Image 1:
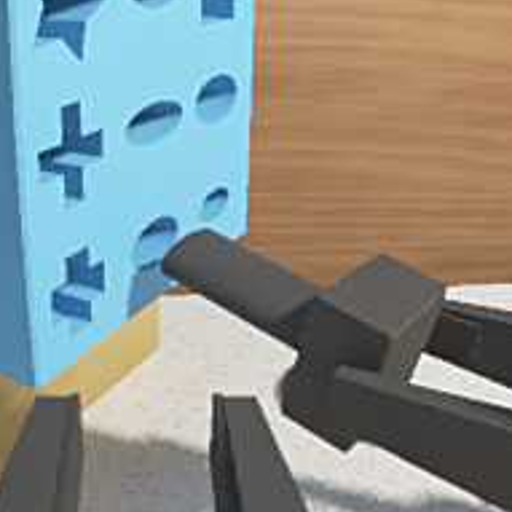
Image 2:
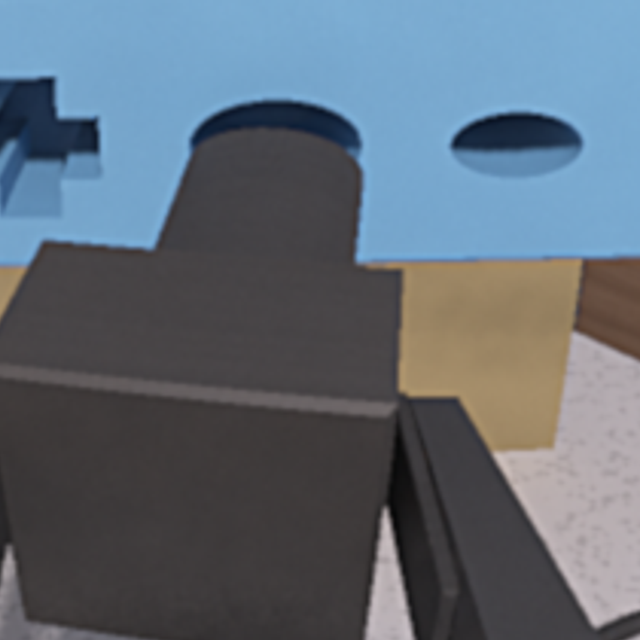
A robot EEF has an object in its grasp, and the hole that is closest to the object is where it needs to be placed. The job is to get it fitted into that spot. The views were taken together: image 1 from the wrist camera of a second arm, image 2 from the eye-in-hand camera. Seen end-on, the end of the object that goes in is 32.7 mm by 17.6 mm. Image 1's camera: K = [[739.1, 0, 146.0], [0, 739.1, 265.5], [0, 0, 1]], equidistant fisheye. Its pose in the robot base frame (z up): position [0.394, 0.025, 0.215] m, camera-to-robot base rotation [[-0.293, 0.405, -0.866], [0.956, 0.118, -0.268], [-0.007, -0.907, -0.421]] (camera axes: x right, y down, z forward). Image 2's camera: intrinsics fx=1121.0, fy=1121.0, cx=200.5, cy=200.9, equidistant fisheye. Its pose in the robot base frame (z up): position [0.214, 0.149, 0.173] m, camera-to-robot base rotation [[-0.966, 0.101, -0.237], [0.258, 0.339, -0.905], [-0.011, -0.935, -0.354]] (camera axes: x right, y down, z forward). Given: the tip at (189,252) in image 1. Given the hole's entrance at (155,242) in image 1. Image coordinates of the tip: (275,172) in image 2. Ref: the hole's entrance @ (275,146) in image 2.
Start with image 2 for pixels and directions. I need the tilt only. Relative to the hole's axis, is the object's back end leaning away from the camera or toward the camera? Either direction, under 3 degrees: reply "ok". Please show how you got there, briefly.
Tip at (275,172)
50 mm back along its center line: (234,339)
If it were straight, that would be at (296,289)
The difference has a component of 41.5 px away from the camera
At about 6.27 px/mm, that's 41.5 / 6.27 = 6.6 mm
Its back end leans asin(6.6 / 50) = 8° that way, so its tip points toward the camera
Answer: away
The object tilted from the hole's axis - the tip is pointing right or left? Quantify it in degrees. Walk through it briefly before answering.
Tip at (275,172)
50 mm back along its center line: (234,339)
If it were straight, that would be at (296,289)
The difference has a component of 71.6 px left
At about 7.03 px/mm, that's 71.6 / 7.03 = 10.2 mm
Its back end leans asin(10.2 / 50) = 12° that way, so its tip points right
Answer: 12 degrees right
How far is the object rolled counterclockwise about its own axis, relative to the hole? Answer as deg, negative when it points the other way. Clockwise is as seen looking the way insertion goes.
-1
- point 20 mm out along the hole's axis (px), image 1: (202,253)
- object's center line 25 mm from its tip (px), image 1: (243,281)
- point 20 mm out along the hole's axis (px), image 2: (282,180)
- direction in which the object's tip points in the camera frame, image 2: [0.17, -0.50, 0.85]
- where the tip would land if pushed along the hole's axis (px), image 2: (270,146)
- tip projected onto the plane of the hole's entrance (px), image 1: (154,243)
